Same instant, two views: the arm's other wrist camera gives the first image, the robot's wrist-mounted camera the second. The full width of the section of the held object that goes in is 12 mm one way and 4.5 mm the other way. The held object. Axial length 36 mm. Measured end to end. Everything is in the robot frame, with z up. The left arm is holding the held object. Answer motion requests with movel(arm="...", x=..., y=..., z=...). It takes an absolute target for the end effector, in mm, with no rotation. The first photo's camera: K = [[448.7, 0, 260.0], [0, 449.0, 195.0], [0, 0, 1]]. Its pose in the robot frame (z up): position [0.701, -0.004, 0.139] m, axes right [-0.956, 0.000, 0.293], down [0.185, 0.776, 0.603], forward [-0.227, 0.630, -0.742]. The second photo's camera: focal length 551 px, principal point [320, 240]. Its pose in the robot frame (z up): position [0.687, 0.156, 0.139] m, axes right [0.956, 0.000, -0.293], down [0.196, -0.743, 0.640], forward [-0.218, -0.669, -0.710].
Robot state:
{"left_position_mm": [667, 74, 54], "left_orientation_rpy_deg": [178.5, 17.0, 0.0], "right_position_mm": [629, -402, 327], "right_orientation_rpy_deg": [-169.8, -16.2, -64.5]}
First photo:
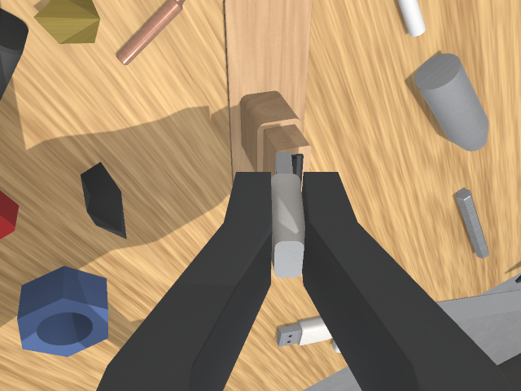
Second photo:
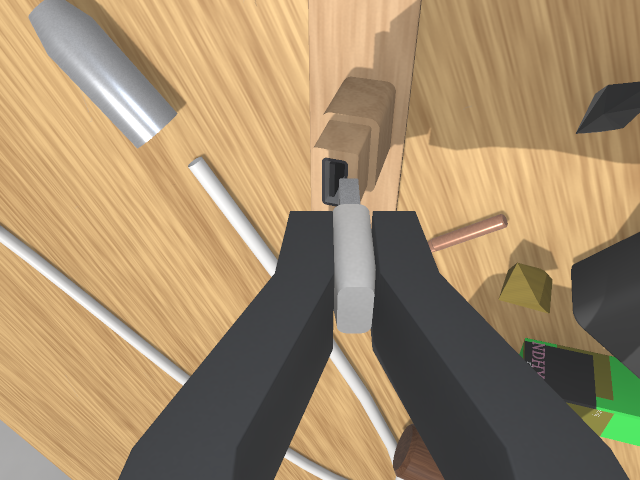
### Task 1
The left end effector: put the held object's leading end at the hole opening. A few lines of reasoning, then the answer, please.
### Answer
Now at [667, 74, 54]
Move by [-4, 3, -1]
x: 667 - 4 = 663
y: 74 + 3 = 77
z: 54 - 1 = 53
Answer: movel(arm="left", x=663, y=77, z=53)
